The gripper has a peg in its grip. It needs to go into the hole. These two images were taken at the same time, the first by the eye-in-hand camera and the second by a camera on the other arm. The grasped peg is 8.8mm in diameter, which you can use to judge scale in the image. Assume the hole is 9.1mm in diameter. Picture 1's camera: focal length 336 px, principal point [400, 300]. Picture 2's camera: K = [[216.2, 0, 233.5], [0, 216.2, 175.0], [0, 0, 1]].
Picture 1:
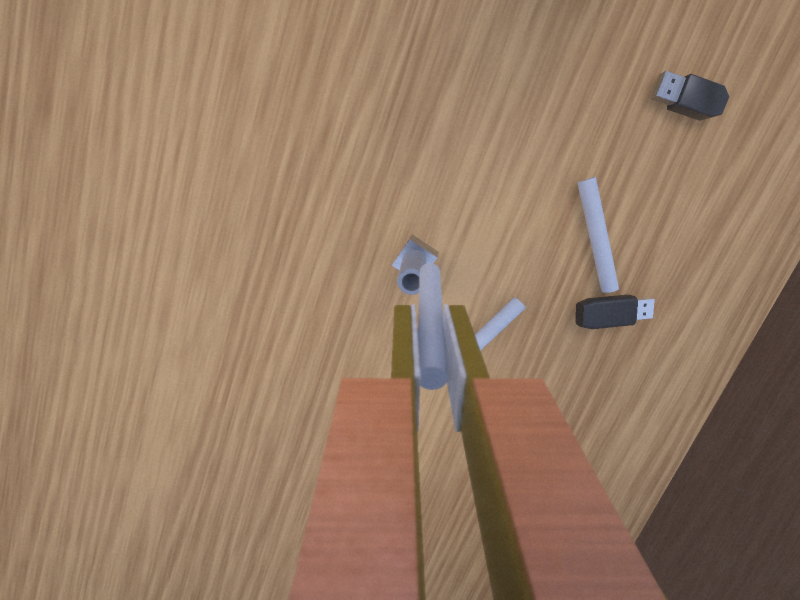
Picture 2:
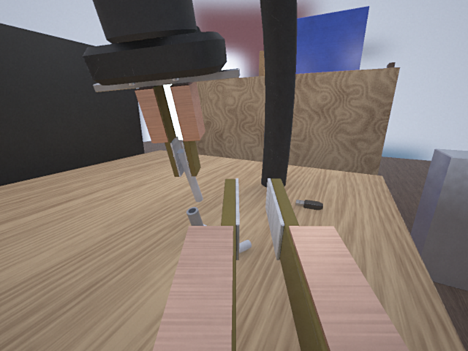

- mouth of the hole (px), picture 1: [411, 282]
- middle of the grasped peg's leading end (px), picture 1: [429, 271]
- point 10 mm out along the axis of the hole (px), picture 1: [410, 291]
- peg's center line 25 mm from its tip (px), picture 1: [430, 302]
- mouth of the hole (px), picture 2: [192, 210]
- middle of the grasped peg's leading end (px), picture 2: [199, 199]
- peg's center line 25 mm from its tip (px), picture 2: [193, 182]
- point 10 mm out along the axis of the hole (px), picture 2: [189, 203]
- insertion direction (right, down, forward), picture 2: [0.18, 0.85, 0.49]
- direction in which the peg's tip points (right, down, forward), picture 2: [0.18, 0.79, 0.58]
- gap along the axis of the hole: 8.0 mm
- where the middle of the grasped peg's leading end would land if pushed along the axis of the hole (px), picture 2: [201, 205]
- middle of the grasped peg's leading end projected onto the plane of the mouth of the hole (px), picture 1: [430, 265]

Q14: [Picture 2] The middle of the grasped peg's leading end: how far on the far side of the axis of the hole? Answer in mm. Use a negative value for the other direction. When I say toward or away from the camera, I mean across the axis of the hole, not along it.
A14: 4.0

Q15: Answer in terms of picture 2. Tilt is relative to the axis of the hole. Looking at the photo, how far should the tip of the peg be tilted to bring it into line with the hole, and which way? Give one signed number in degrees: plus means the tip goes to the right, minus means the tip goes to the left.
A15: -2°

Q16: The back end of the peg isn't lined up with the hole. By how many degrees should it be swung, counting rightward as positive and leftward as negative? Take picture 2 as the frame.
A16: +2°

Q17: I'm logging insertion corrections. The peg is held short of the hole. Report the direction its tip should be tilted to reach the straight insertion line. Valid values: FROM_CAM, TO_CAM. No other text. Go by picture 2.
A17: TO_CAM

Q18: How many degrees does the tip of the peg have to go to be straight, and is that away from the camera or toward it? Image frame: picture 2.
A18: 6°, toward the camera
